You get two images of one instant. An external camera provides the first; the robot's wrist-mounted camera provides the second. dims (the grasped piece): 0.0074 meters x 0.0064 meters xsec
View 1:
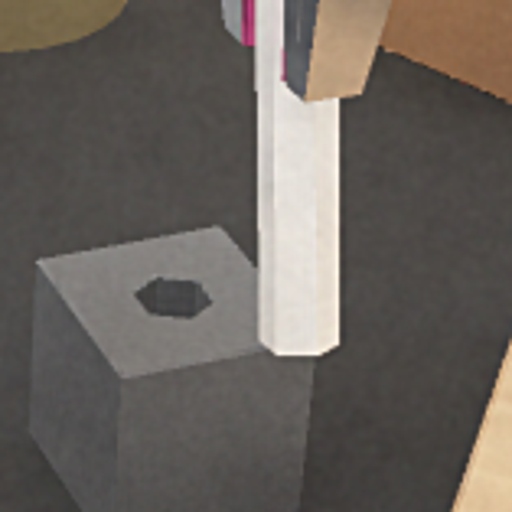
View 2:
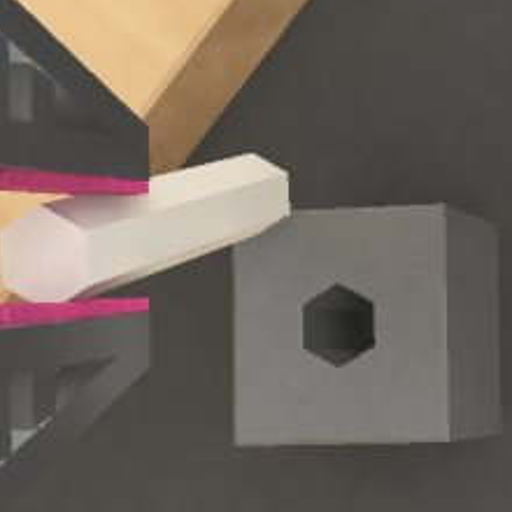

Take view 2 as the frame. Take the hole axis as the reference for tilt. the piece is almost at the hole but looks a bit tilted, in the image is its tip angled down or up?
its tip is angled up.

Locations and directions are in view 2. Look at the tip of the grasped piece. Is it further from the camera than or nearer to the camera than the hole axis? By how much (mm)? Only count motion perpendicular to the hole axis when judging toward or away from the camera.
10.0 mm further

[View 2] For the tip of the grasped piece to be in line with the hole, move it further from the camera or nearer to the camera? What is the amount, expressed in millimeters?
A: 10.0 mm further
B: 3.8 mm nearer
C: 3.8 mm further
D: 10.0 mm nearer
D
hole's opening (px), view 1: (173, 296)
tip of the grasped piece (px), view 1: (299, 342)
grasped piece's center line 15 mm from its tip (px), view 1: (298, 194)
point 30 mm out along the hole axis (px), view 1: (193, 29)
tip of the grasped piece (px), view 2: (255, 193)
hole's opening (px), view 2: (337, 325)
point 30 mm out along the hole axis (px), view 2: (200, 311)
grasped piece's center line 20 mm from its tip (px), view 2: (158, 223)
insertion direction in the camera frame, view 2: [0.18, 0.08, 0.98]
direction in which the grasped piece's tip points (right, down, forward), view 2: [0.19, -0.15, 0.97]
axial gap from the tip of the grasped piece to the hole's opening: 1.0 mm
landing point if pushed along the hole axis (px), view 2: (259, 195)
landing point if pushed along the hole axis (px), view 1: (298, 351)
